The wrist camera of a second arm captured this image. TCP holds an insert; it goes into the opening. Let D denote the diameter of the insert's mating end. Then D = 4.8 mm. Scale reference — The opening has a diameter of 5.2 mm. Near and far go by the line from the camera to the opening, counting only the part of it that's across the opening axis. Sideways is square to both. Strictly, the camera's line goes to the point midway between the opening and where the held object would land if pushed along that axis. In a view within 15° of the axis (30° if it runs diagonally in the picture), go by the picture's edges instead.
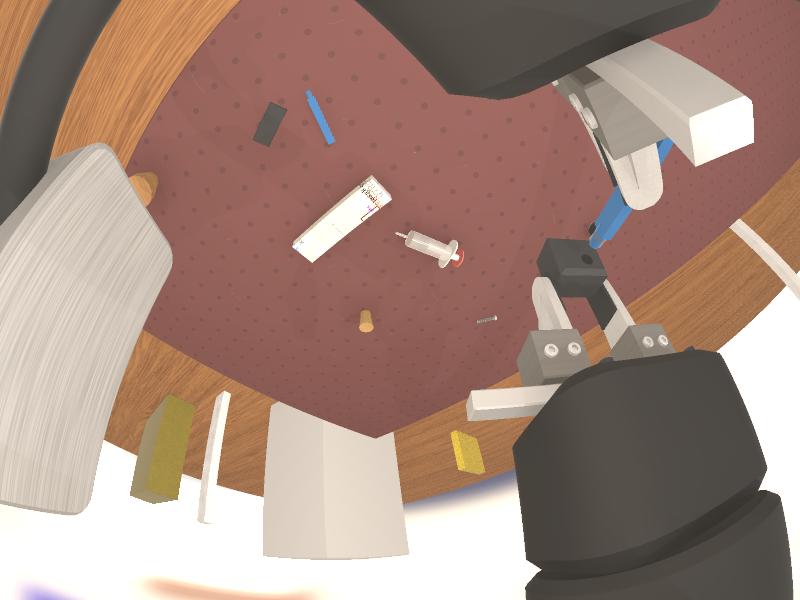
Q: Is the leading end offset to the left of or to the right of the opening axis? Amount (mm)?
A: 1 mm left
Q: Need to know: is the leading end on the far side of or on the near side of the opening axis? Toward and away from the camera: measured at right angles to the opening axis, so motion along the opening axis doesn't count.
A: Near side
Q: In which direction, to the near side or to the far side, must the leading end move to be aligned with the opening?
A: Far side
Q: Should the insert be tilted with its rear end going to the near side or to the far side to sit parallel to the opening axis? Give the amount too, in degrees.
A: 3.8° to the far side
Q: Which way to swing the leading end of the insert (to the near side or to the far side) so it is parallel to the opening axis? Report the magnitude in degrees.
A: 3.8° to the near side
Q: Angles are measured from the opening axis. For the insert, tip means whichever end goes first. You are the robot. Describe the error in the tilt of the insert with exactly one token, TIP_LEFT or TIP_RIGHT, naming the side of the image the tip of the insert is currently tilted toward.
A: TIP_LEFT
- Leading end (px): x=593, y=244
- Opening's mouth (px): x=587, y=259
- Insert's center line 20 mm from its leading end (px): x=619, y=205
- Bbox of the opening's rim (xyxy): [581, 254, 592, 264]
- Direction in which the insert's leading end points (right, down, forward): [0.02, 0.48, 0.88]
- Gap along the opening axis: 9 mm
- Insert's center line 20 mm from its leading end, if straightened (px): x=617, y=201
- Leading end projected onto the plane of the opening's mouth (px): x=583, y=261
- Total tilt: 5.3°
